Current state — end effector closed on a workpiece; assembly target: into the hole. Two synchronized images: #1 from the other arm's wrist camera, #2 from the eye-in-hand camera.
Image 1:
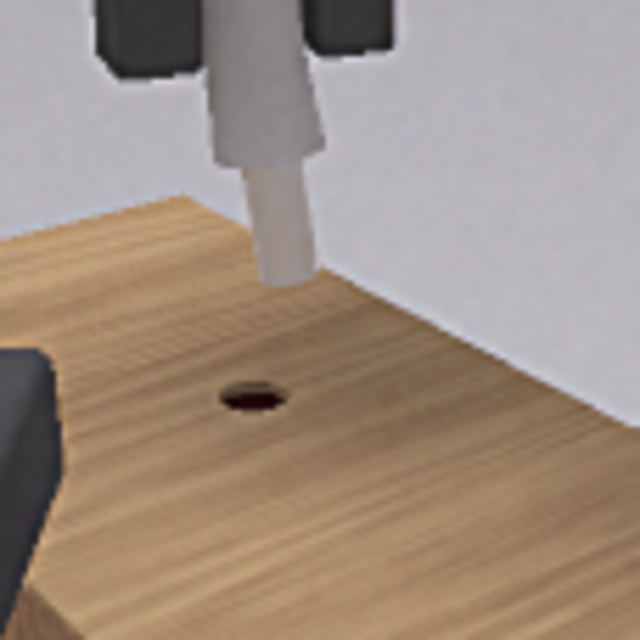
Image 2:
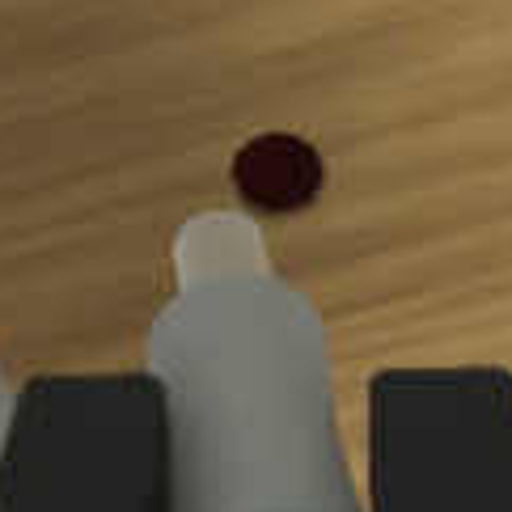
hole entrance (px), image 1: (253, 394)
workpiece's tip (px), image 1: (289, 275)
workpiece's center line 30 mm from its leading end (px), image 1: (249, 24)
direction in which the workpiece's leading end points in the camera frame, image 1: [0.14, 0.95, 0.30]
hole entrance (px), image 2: (277, 176)
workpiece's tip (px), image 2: (219, 245)
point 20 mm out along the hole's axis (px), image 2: (277, 277)
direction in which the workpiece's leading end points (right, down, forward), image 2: [-0.08, -0.47, 0.88]
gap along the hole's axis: 14.6 mm
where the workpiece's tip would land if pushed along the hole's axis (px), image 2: (225, 174)
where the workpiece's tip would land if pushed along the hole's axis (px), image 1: (291, 388)
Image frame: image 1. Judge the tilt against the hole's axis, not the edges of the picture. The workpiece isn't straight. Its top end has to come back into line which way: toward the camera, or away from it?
toward
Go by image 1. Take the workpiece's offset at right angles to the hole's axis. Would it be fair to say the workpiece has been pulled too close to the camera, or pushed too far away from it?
pushed
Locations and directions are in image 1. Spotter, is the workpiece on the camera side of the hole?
No
